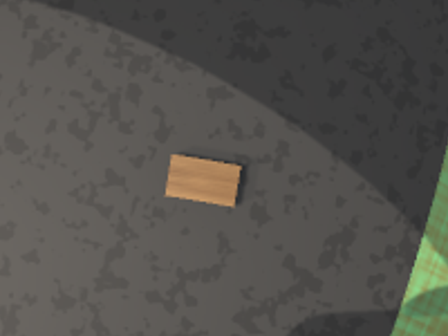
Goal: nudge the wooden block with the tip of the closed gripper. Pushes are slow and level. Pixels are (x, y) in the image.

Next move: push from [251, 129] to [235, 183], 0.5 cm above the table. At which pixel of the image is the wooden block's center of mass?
[202, 180]

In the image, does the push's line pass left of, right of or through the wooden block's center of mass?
Right of it

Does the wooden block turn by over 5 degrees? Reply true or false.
true
